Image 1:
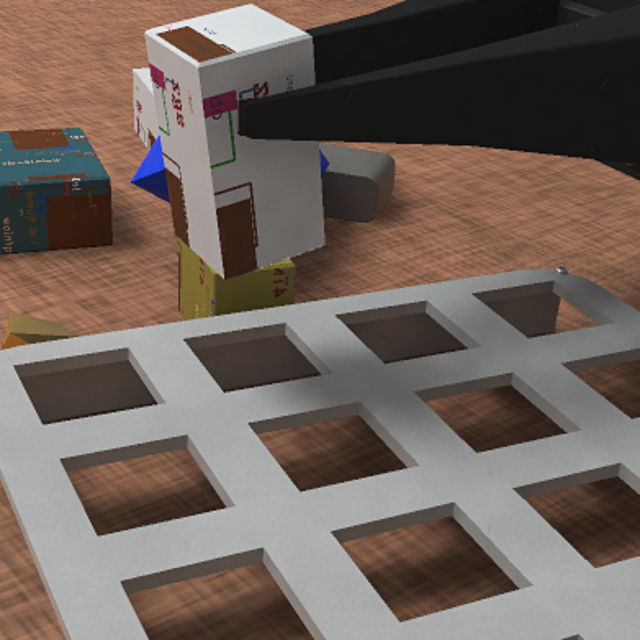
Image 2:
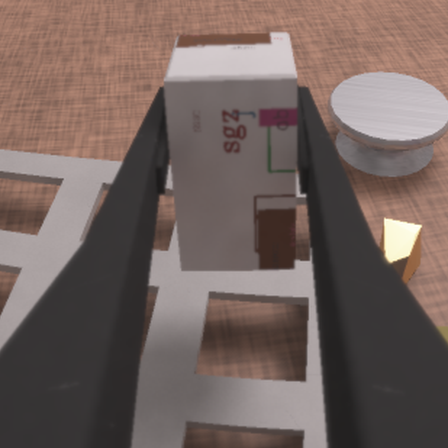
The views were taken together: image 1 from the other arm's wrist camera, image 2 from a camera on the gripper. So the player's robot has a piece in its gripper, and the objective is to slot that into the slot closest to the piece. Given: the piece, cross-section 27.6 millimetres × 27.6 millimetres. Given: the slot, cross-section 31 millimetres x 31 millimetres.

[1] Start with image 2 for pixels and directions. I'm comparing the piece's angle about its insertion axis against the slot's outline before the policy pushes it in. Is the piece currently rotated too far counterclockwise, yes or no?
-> Yes.

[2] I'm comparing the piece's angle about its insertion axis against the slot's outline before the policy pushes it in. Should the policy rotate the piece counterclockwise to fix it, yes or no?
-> No.

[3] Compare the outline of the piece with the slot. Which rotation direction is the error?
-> Counterclockwise

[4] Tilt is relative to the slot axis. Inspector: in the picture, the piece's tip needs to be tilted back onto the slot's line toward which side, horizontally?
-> Left

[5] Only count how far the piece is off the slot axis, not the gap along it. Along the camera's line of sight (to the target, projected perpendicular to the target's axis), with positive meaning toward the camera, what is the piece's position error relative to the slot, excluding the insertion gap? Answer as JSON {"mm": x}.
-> {"mm": -5.9}

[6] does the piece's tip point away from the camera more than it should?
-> no

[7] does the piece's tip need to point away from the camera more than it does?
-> yes

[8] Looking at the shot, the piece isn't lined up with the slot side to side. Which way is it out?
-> Left

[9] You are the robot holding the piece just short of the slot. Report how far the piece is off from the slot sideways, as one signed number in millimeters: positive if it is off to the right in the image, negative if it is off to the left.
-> -4.5 mm
